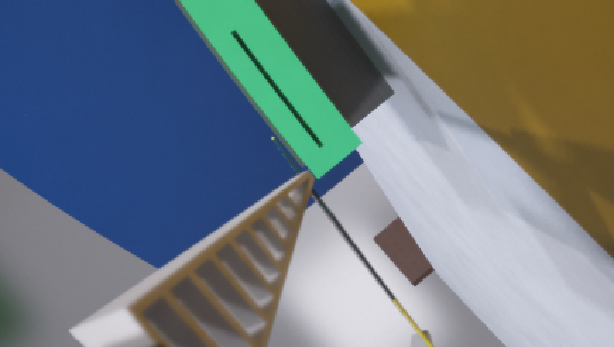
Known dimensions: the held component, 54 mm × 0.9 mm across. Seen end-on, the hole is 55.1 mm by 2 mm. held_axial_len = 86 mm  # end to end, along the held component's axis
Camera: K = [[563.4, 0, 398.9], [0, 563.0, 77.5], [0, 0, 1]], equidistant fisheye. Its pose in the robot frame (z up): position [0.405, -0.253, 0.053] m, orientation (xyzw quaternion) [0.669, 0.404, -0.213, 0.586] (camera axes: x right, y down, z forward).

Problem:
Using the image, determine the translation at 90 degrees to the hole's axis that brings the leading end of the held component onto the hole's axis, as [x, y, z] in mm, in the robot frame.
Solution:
[-36.5, 0.0, -14.0]

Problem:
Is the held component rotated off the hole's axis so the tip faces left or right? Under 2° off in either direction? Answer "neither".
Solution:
Left

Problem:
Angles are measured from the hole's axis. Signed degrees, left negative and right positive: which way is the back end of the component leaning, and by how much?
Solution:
+3.5°

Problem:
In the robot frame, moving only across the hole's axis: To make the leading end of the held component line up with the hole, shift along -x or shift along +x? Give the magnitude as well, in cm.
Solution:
-x, 3.65 cm

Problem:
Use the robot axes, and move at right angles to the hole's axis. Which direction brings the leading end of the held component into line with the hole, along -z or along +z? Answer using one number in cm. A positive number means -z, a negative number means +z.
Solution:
1.40

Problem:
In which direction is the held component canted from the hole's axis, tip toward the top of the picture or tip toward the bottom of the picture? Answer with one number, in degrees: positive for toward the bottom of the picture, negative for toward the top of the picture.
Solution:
-3.6

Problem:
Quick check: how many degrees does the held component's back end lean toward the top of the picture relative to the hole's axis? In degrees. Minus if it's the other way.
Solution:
-3.6

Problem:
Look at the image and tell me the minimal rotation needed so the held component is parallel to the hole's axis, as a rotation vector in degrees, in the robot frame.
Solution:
[1, 0, 5]

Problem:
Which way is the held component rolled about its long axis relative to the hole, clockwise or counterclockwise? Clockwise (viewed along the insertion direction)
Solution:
Clockwise

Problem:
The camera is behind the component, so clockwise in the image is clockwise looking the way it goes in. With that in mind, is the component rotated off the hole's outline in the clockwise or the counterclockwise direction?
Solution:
It's rotated off in the clockwise direction.

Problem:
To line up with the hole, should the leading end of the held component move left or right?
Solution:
Left

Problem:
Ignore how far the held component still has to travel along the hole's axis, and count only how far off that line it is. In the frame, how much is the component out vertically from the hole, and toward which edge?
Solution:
37.5 mm, toward the bottom edge

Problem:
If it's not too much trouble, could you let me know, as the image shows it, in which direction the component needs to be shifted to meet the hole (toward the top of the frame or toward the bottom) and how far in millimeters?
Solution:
Toward the top of the frame, 37.5 mm

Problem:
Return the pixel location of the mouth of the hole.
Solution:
(277, 89)

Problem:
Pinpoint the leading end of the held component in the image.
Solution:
(315, 198)

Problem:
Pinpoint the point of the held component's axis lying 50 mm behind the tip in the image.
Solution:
(355, 250)

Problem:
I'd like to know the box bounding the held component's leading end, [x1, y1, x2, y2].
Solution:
[273, 139, 355, 252]

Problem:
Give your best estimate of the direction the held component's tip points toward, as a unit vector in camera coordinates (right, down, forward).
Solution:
[-0.35, -0.08, 0.93]

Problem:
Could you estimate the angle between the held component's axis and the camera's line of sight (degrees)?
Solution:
20.3°

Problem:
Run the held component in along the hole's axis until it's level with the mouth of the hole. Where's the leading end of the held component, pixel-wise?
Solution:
(308, 187)

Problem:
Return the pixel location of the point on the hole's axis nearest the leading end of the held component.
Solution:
(281, 91)
